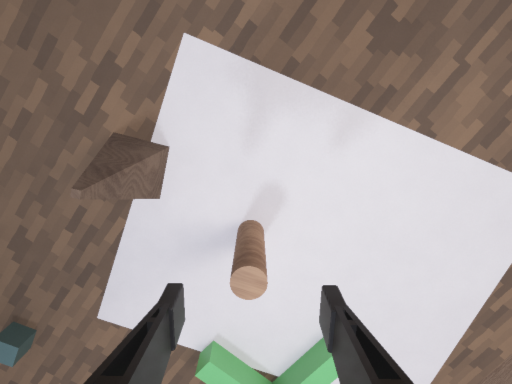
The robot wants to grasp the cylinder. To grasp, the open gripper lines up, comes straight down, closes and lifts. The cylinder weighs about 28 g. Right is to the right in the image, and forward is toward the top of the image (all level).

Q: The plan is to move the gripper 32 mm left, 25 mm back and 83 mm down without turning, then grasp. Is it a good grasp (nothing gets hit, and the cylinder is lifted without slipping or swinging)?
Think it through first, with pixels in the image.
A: Open fingertips: (169, 264) and (252, 265)
Their height above the table: 64 mm
Way in: a finger hits the cylinder at (254, 270).
Answer: No

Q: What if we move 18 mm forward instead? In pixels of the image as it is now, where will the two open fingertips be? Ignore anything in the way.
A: (182, 267) and (322, 269)

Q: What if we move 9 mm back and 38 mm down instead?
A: (200, 276) and (305, 278)

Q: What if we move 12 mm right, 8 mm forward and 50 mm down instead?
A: (221, 241) and (322, 242)

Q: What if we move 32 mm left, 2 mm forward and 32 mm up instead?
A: (75, 351) and (251, 354)

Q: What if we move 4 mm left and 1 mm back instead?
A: (176, 304) and (311, 306)

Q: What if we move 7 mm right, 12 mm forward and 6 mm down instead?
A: (201, 271) and (333, 273)

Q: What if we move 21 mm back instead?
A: (187, 340) and (317, 341)

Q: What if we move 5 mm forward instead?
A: (184, 293) and (320, 295)
